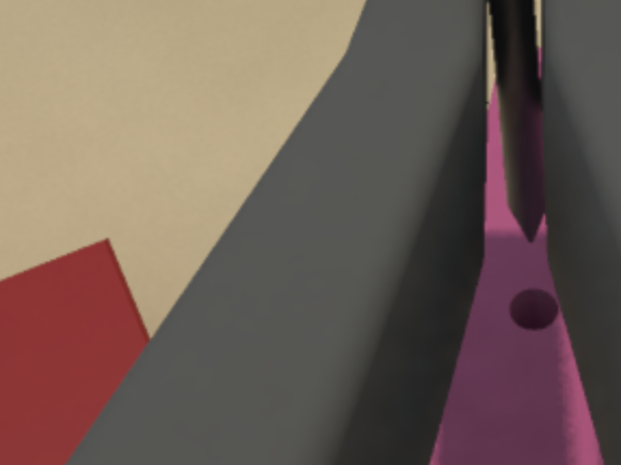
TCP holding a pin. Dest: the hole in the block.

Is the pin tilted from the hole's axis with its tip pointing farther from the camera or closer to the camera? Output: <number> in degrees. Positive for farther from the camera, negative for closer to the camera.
1

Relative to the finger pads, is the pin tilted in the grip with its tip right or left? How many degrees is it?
Right, 3°

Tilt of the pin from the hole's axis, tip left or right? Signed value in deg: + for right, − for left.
3

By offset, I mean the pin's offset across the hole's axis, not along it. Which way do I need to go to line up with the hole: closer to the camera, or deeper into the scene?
Closer to the camera.

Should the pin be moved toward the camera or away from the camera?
toward the camera
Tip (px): (531,240)
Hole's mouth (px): (533,309)
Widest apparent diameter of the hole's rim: 49 px
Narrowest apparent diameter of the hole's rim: 42 px
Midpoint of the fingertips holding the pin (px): (514,16)
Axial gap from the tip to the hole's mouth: 8.7 mm
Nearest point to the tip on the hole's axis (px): (534,247)
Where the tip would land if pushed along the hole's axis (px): (530,302)
